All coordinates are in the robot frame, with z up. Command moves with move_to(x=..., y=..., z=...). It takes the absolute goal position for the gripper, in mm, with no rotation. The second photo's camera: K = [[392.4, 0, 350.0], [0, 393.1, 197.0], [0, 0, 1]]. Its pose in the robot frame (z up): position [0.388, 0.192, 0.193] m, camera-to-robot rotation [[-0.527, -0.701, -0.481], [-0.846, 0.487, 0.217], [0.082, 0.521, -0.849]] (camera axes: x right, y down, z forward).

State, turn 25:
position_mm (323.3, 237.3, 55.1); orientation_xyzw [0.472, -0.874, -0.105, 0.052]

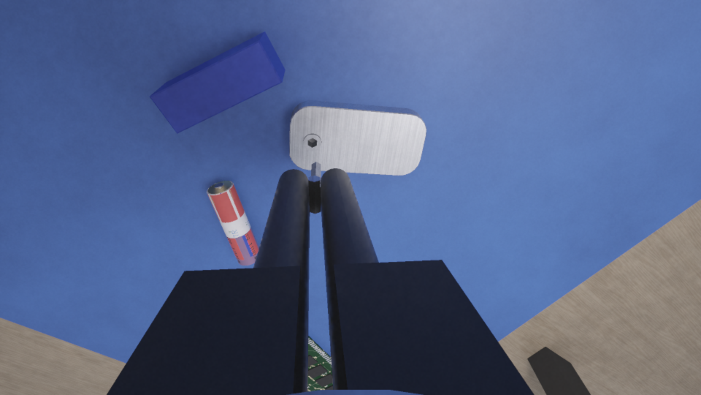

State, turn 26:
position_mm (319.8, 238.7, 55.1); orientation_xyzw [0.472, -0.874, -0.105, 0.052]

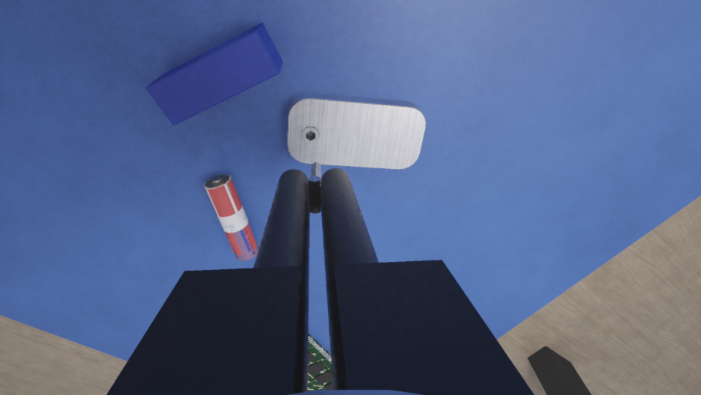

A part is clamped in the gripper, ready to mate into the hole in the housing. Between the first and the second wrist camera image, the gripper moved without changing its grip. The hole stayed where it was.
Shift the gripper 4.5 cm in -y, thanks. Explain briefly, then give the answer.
Now at (319.8, 238.7, 55.1)
Move by (0.0, -45.0, 0.0)
x: 319.8 + 0.0 = 319.8
y: 238.7 - 45.0 = 193.7
z: 55.1 + 0.0 = 55.1
Answer: move_to(x=319.8, y=193.7, z=55.1)
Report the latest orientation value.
[0.472, -0.874, -0.105, 0.052]
